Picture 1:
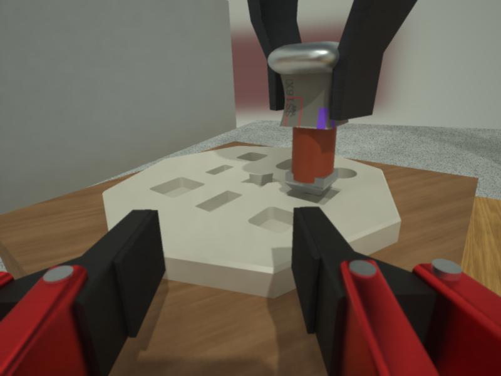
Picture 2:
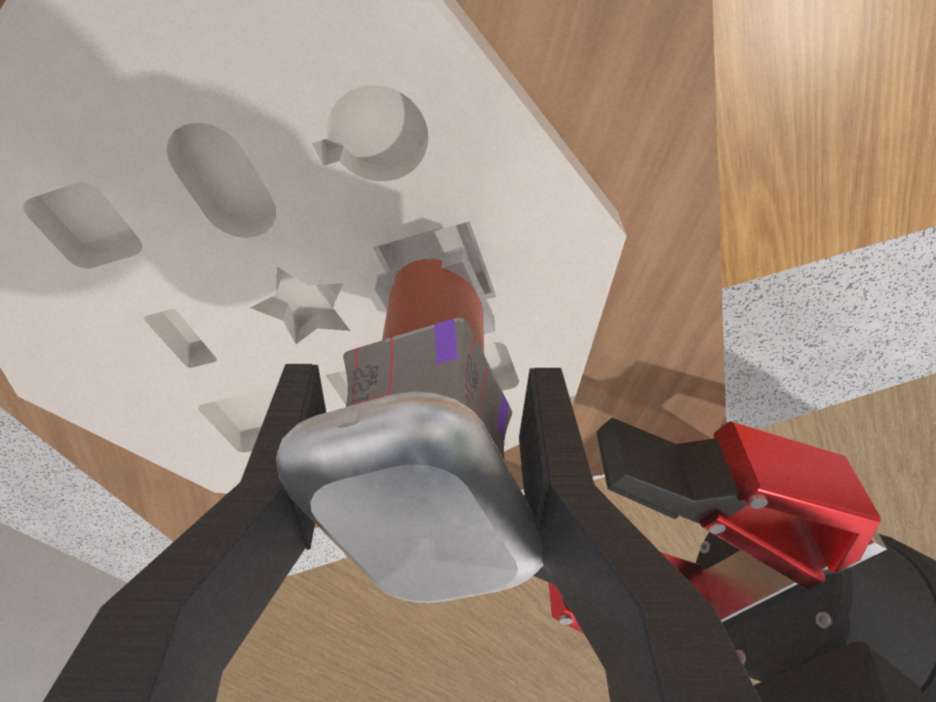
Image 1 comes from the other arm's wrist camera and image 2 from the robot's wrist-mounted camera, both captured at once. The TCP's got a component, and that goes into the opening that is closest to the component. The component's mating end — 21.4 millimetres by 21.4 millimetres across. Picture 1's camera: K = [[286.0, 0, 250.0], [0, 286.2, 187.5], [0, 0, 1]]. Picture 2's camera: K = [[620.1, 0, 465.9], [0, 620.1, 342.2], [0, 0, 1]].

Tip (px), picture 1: x=311, y=188
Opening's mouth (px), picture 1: x=313, y=191
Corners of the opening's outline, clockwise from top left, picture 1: x=285, y=194, x=305, y=181, x=340, y=189, x=322, y=203
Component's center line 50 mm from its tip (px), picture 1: x=316, y=92
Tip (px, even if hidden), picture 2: x=438, y=285
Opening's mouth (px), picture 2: x=436, y=272
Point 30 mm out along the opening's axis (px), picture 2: x=434, y=358
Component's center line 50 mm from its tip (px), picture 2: x=427, y=444
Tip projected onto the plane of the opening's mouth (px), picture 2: x=438, y=278
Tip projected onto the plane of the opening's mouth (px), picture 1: x=311, y=193
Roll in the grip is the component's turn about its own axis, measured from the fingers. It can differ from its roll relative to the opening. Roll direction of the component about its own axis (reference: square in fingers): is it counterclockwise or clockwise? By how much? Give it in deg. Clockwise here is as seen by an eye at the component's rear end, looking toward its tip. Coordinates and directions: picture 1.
Counterclockwise, 24°
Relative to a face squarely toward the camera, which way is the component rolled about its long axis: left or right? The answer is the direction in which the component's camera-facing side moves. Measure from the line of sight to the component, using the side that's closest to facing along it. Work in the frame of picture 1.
Left
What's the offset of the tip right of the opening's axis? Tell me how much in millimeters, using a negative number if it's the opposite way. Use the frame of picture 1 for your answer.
-1.0
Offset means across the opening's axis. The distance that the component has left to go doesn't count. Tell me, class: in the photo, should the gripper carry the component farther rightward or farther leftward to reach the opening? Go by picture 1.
It should carry it farther rightward.
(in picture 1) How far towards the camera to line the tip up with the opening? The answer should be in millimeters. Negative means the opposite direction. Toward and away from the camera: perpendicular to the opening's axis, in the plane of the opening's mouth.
-1.6
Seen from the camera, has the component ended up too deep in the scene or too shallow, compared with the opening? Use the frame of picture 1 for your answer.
Too shallow
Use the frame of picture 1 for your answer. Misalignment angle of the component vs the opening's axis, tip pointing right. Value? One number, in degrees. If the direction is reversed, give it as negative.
-1
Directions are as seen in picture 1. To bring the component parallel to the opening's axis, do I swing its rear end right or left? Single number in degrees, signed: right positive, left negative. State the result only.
-1
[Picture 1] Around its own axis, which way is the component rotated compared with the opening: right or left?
Right
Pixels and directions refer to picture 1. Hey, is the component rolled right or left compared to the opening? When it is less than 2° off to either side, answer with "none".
Right
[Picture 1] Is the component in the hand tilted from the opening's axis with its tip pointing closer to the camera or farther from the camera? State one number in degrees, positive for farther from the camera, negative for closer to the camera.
-3
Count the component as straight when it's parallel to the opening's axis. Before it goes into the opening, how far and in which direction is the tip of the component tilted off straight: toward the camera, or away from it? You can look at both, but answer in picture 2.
2° away from the camera
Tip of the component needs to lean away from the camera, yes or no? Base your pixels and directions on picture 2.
No
